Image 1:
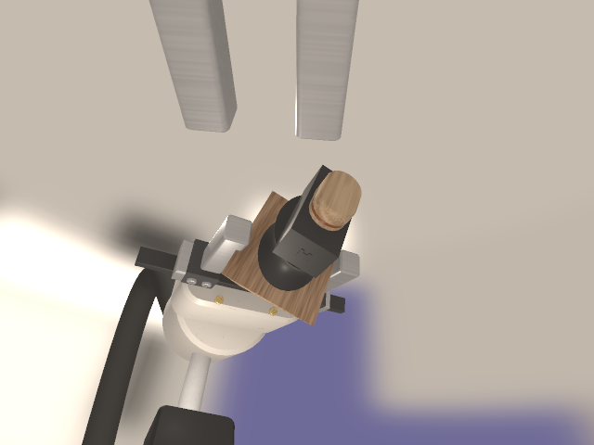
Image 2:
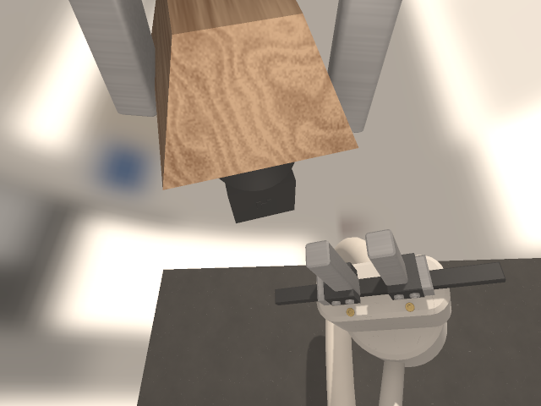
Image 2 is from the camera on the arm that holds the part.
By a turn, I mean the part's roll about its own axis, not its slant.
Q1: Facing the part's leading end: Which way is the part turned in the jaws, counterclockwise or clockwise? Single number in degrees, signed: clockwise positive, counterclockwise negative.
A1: 19
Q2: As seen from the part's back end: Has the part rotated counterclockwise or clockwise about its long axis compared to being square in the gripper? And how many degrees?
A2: counterclockwise, 19°
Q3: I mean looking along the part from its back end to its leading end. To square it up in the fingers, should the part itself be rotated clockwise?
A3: yes
